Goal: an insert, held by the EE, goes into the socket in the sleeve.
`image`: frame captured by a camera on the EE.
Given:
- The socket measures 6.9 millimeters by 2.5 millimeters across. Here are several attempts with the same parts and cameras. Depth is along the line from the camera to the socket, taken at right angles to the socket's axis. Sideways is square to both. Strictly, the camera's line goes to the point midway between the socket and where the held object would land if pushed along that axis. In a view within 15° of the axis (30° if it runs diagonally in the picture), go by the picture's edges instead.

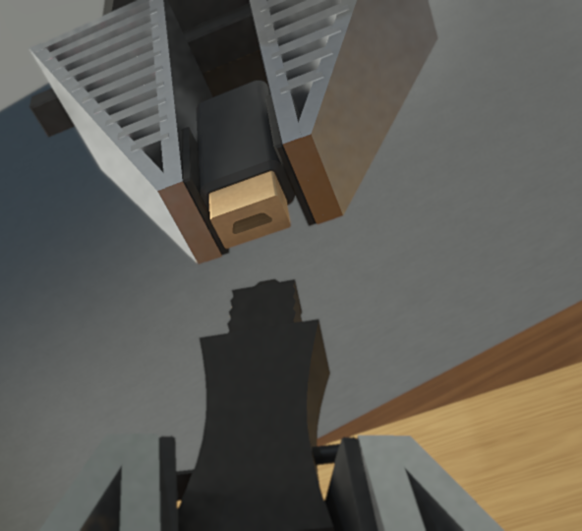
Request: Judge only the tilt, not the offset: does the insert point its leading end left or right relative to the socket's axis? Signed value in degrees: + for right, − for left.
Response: 5
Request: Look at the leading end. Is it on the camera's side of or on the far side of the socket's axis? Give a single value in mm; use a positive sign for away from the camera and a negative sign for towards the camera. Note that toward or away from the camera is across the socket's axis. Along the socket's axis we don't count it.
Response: -2
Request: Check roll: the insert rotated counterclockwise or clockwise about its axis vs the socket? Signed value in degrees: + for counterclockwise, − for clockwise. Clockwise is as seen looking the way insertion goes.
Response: -9

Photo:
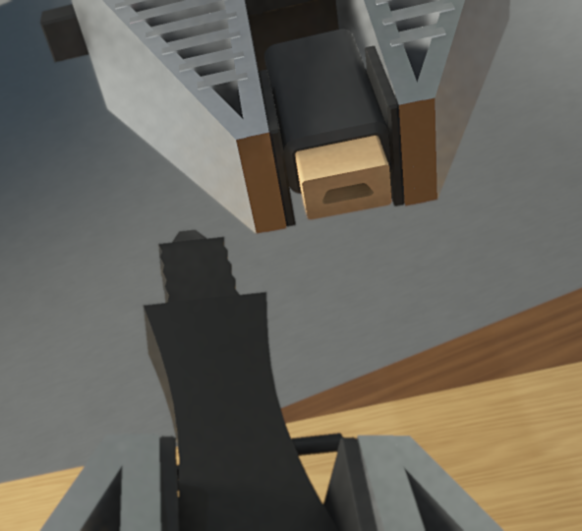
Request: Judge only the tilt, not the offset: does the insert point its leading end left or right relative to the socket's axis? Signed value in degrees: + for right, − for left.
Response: -6
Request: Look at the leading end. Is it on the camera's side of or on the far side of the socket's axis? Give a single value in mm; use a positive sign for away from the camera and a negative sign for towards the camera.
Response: 2
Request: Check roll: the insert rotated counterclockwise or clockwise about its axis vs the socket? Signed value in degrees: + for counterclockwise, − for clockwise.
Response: -10

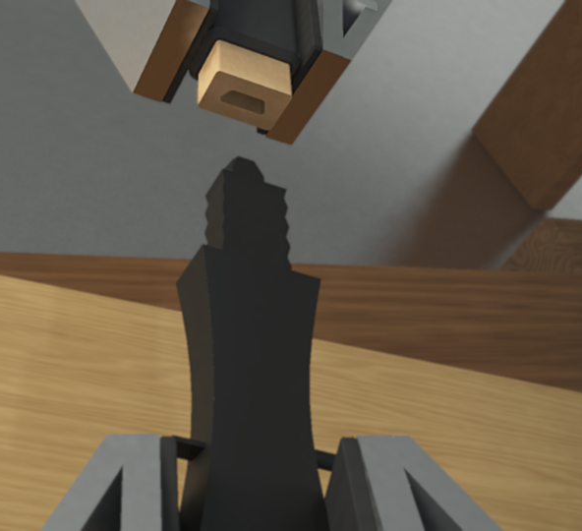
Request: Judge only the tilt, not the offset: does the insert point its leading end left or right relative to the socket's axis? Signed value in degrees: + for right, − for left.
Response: 0
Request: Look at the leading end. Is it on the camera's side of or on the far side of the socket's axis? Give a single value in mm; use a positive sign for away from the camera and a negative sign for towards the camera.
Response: 0
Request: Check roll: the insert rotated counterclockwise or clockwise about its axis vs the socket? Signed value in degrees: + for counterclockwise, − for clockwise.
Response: 0

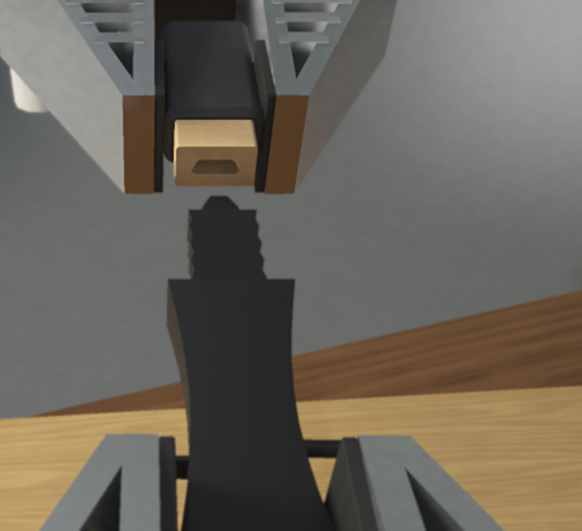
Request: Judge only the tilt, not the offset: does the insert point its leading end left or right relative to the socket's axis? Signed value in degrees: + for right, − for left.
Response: 0
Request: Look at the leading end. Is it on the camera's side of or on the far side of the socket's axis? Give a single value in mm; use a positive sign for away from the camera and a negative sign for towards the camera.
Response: 0
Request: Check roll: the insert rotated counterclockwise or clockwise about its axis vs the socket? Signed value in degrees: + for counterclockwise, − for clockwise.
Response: 0

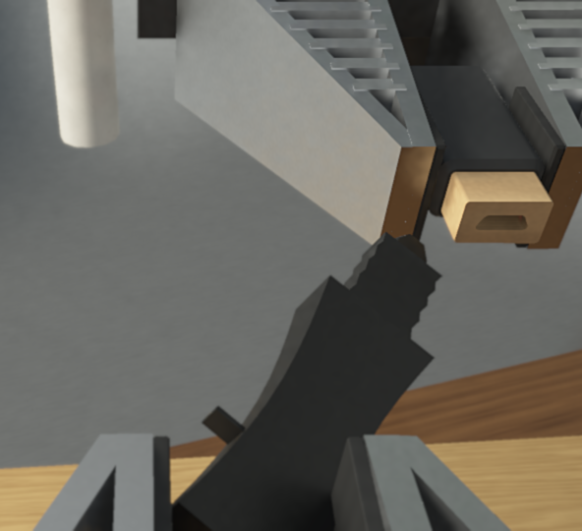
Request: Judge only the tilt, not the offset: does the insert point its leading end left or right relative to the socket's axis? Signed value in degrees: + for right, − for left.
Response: 26
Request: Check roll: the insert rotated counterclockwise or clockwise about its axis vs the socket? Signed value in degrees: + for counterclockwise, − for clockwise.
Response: -25

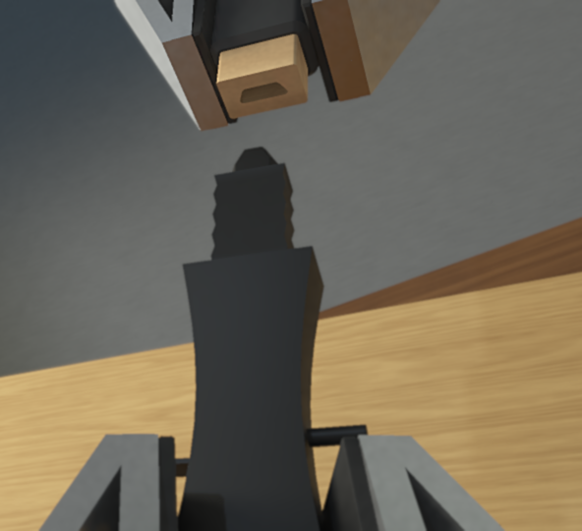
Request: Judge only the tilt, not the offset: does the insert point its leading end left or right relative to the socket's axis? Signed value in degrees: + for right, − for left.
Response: -3
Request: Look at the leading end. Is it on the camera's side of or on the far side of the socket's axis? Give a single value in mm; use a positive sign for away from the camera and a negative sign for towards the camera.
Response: -2
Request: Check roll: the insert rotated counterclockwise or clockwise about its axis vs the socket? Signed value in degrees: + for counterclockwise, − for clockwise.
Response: -3

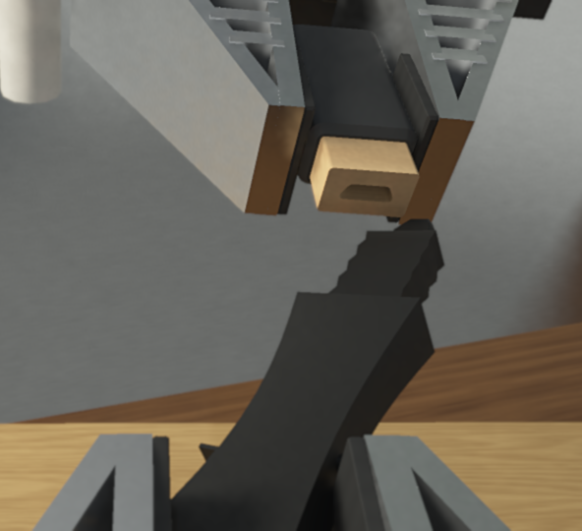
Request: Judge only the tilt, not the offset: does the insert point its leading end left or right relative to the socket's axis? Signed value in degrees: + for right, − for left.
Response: 29
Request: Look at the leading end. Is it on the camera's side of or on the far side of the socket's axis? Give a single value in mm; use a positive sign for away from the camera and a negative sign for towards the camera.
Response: 7
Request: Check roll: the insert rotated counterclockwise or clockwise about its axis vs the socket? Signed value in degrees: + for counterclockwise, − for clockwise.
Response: 30
